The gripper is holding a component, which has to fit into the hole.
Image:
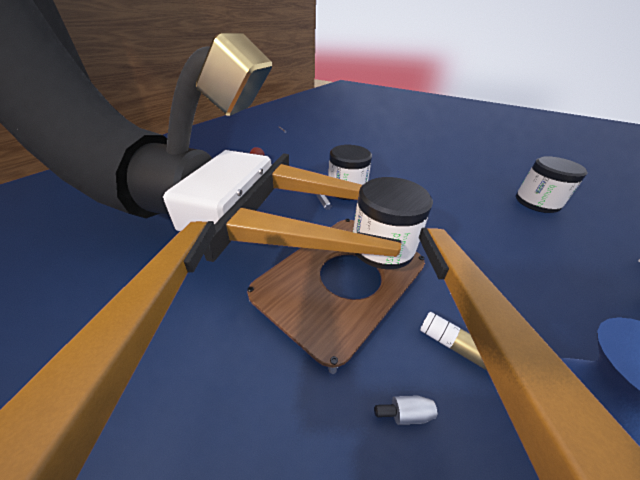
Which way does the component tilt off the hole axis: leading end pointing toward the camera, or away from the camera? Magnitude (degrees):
0.0°

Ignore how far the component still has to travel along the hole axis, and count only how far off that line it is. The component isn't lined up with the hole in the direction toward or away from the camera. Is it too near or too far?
Too far

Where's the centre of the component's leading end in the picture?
[381, 248]

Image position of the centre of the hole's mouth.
[351, 272]

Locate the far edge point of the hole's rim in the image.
[356, 252]

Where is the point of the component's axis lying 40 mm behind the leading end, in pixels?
[393, 203]

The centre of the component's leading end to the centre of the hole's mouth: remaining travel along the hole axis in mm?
17.8 mm

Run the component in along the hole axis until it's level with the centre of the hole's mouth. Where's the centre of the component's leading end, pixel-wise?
[377, 265]
